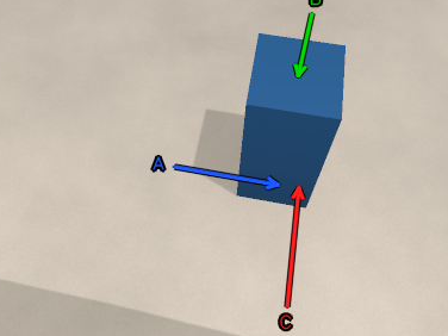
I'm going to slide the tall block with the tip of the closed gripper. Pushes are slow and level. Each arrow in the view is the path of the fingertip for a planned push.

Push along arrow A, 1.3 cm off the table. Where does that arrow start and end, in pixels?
From (175, 166) to (277, 184)

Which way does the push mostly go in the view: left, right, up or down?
right

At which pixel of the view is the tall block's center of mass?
(284, 129)

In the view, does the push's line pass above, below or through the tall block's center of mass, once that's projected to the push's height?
Below it

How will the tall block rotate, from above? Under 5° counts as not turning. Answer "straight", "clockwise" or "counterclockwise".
counterclockwise
